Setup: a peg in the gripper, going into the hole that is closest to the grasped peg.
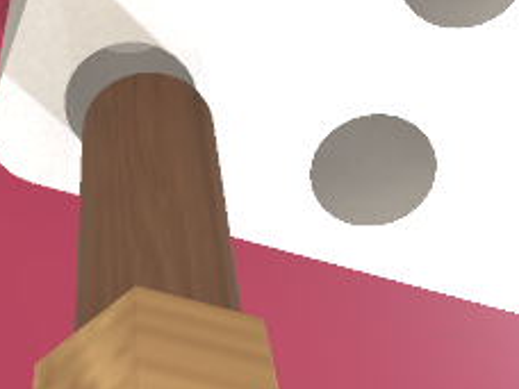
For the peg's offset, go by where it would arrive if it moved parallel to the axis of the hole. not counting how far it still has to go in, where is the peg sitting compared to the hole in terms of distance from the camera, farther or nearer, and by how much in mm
farther, 2.5 mm
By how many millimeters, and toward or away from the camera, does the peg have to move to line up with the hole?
2.5 mm toward the camera.
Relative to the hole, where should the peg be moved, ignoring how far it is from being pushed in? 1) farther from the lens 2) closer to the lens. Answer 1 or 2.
2
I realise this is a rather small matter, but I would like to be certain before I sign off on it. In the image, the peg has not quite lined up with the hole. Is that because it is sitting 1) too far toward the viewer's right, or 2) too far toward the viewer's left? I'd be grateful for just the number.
1
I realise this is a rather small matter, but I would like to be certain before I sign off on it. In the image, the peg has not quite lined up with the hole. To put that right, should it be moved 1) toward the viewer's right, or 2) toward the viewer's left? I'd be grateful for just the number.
2
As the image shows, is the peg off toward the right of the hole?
Yes
